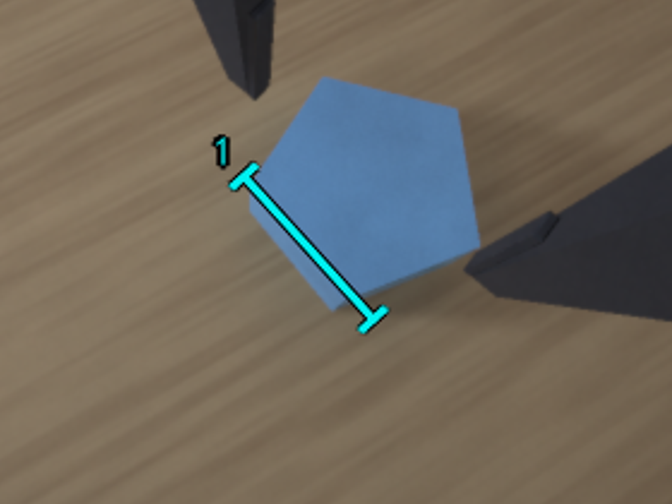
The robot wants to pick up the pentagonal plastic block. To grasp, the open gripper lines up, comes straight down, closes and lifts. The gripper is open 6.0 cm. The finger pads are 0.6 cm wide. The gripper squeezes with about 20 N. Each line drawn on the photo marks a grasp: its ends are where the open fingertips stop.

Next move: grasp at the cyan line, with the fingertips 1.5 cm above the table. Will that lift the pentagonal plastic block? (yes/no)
yes
